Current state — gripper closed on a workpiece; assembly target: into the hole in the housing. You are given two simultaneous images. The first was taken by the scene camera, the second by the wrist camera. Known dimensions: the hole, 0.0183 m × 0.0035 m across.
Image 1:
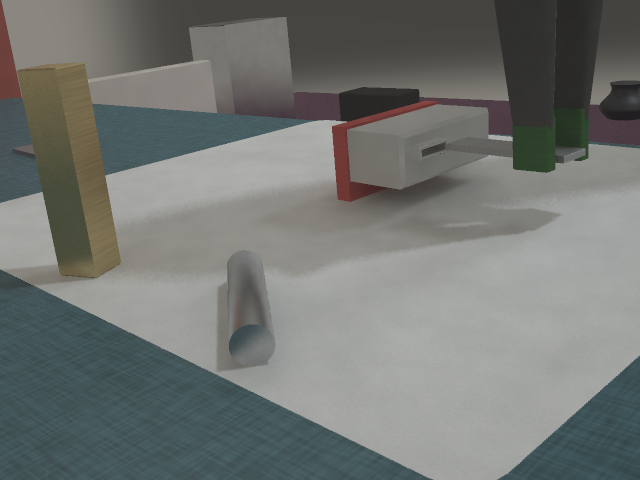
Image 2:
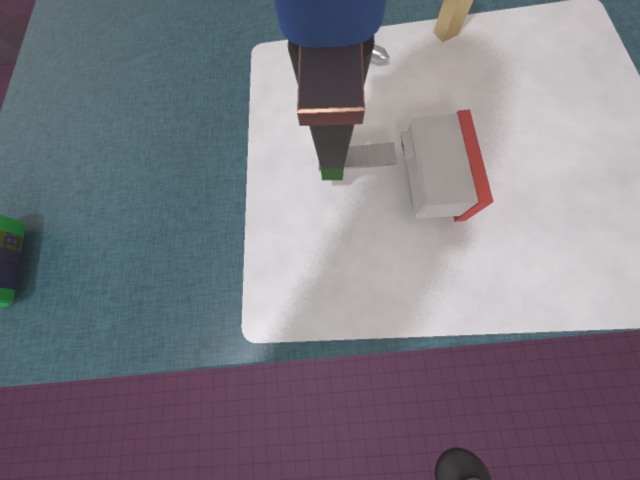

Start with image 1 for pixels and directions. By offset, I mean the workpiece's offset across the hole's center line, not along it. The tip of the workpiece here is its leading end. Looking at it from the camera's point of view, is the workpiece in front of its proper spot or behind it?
behind
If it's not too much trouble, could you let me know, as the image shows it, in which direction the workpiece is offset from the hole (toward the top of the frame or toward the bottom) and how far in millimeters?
Toward the top of the frame, 3.9 mm
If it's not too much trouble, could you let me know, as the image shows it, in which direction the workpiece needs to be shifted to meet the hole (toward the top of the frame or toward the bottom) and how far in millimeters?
Toward the bottom of the frame, 3.9 mm
